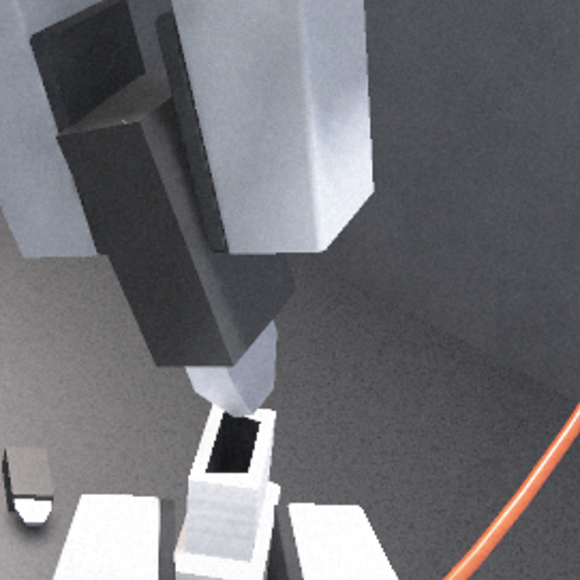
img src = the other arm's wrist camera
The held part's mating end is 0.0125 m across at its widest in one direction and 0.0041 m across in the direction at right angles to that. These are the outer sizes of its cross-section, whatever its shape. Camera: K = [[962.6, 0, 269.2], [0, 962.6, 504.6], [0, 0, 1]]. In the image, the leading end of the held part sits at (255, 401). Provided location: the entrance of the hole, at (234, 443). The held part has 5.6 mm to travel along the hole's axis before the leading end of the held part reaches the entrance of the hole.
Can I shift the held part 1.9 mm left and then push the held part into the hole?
Not yet. Tilt the held part's rear end 23 degrees right, pivoting on its leading end. Twist it 21 degrees counterclockwise, as seen from its rear end. Then make that move, and slide it straight in.
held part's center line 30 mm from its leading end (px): (155, 134)
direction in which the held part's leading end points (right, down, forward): [0.30, 0.76, 0.58]
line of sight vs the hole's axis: 56 degrees
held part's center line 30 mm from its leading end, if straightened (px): (282, 119)
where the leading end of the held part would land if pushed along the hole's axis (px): (251, 443)
